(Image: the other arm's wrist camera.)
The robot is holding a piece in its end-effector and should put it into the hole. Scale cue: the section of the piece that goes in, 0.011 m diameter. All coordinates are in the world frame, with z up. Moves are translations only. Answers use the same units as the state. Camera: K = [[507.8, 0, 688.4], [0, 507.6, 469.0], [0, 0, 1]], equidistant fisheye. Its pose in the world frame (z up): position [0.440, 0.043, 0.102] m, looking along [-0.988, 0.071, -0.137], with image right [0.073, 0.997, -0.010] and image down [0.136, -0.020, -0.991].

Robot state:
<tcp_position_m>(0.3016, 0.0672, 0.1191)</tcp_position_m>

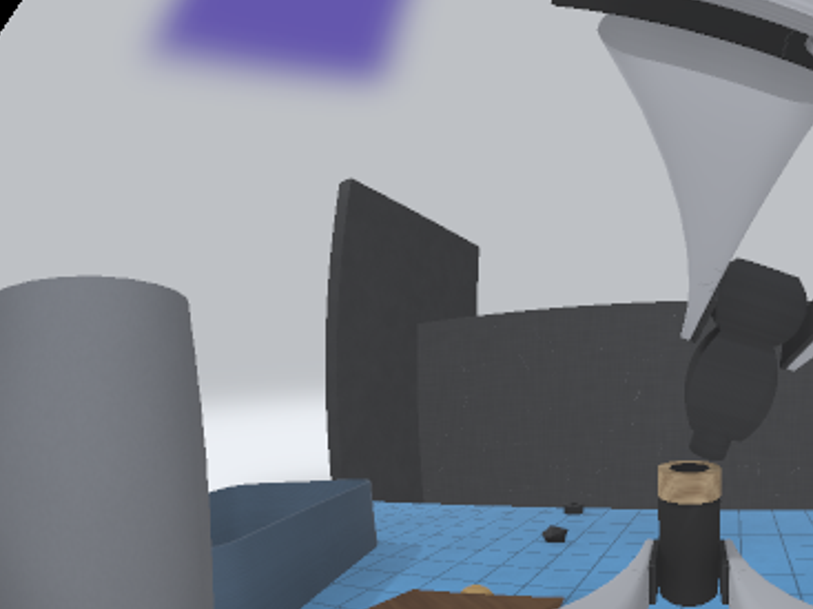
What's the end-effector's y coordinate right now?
0.0672 m
